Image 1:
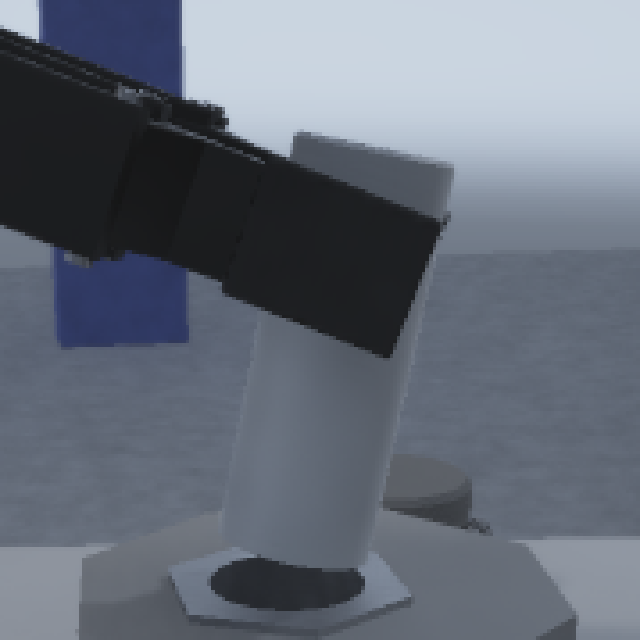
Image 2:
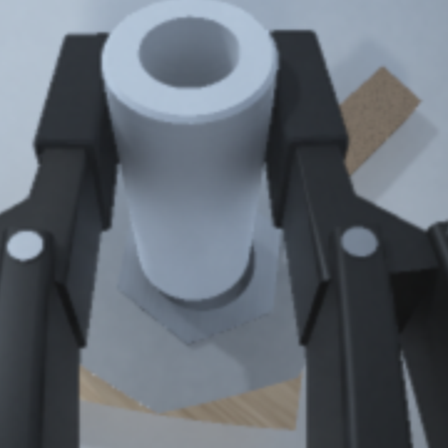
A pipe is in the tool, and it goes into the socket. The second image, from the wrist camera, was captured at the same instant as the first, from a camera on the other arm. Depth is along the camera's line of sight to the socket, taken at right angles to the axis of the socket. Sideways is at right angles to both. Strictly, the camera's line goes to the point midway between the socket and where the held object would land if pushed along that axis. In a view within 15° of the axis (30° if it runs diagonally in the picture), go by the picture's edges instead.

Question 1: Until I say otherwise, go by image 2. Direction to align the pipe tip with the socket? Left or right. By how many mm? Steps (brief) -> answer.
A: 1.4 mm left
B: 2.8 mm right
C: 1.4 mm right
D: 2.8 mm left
Tip at (194, 249), socket at (201, 258)
Gap along the axis ≈ 6.6 mm
Pushed straight in, it lands at (191, 255)
Its miss has a component of 10.3 px left
Scale that way ≈ 3.69 px/mm
Offset = 10.3 / 3.69 = 2.8 mm
=> B
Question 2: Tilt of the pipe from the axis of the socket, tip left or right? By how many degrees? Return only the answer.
Right, 9°
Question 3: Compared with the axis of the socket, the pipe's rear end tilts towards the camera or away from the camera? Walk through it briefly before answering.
Tip at (194, 249)
50 mm back along its center line: (191, 135)
If it were straight, that would be at (218, 177)
The difference has a component of 32.0 px away from the camera
At about 4.82 px/mm, that's 32.0 / 4.82 = 6.6 mm
Its rear end leans asin(6.6 / 50) = 8° that way, so its tip points towards the camera
=> Away
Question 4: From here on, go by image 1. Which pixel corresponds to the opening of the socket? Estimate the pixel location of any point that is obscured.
(287, 581)
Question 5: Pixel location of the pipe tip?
(293, 544)
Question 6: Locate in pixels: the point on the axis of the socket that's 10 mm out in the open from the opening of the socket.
(287, 531)
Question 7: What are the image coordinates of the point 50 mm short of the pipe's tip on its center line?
(348, 278)
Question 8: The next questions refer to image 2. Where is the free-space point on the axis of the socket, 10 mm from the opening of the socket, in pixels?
(205, 248)
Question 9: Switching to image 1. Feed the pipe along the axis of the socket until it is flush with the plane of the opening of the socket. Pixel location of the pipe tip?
(293, 576)
